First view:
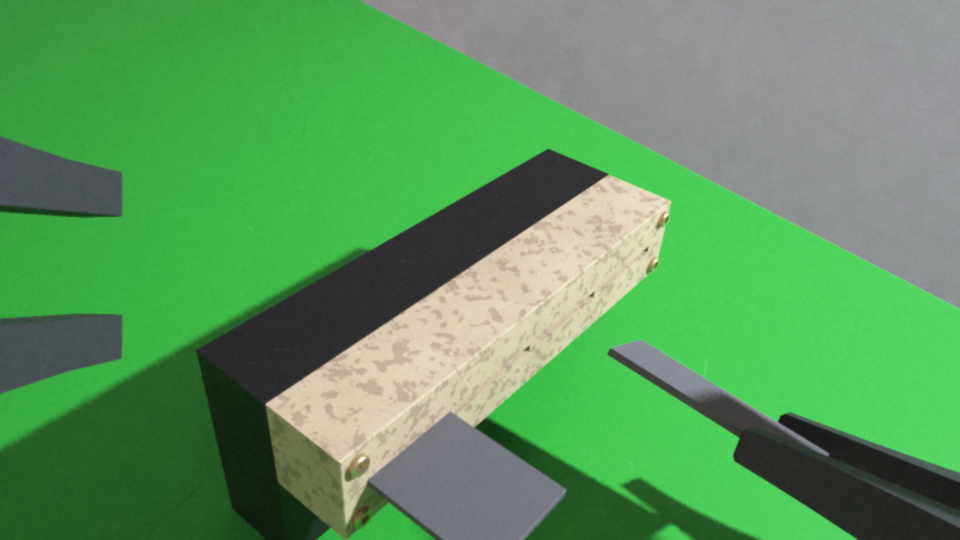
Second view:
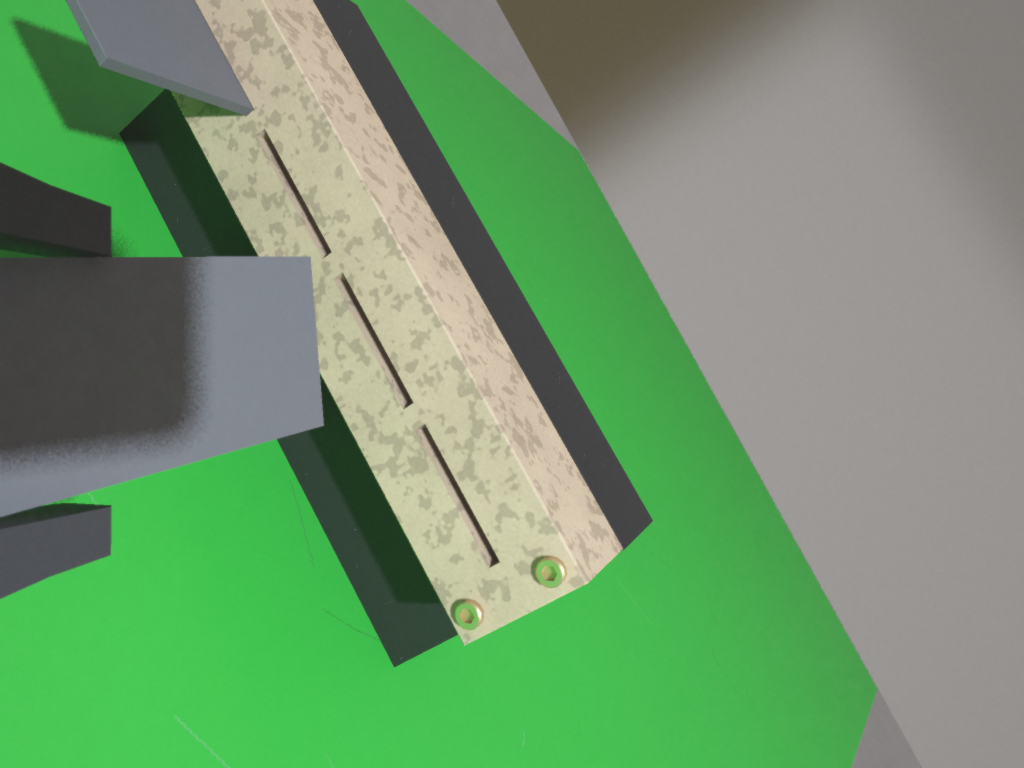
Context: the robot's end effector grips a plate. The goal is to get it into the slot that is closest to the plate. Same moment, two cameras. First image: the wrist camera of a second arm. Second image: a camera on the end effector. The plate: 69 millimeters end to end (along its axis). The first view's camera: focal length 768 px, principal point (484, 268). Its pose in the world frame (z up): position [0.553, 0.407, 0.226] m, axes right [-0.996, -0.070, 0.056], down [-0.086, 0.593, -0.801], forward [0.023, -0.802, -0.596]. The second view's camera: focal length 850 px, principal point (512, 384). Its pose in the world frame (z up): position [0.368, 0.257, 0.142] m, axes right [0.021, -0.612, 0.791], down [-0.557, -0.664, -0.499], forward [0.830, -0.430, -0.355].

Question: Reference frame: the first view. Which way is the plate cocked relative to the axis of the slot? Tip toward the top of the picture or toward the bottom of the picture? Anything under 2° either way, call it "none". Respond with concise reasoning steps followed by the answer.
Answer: Tip at (624, 346)
30 mm back along its center line: (705, 396)
If it were straight, that would be at (707, 390)
The difference has a component of 5.6 px toward the bottom of the picture
At about 3.19 px/mm, that's 5.6 / 3.19 = 1.8 mm
Its back end leans asin(1.8 / 30) = 3° that way, so its tip points toward the top of the picture
Answer: up
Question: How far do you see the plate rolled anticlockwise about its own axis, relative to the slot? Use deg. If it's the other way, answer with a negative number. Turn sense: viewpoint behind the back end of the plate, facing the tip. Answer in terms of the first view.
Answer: -30
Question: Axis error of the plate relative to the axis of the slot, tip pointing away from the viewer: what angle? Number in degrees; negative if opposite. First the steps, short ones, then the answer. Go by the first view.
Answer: Tip at (624, 346)
30 mm back along its center line: (705, 396)
If it were straight, that would be at (707, 390)
The difference has a component of 1.6 px away from the viewer
At about 0.62 px/mm, that's 1.6 / 0.62 = 2.6 mm
Its back end leans asin(2.6 / 30) = 5° that way, so its tip points toward the viewer
Answer: -5
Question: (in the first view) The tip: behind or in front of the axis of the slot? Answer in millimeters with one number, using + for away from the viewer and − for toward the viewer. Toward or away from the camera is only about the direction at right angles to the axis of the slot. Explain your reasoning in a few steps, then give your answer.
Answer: The first view: tip at (624, 346), slot at (567, 316)
The second view: tip at (312, 342), slot at (372, 340)
Let g be the gap along the axis, d the offset away from the first view's camera, and s the offset downward in the first view
s ≈ -0.1 mm
In the first view it looks 21.0 mm out along the axis: 0.93 g + 0.37 d = 21.0
In the second view it looks -0.1 mm across the axis (down is positive): 0.97 d - 0.24 s = -0.1
Solving: g = 22.6 mm, d = -0.1 mm
Answer: -0.1
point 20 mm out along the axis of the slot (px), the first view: (617, 342)
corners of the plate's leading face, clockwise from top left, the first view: (610, 347), (640, 338), (637, 344), (606, 354)
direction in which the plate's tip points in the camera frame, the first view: [-0.77, -0.48, 0.41]
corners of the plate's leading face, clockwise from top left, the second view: (301, 256), (311, 256), (324, 425), (314, 425)
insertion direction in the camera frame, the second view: [0.37, -0.07, 0.93]
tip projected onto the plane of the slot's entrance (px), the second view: (373, 339)
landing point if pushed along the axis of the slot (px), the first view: (567, 315)
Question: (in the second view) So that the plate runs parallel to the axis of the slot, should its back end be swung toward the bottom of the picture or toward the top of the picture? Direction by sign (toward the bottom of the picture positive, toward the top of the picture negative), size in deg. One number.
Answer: -4
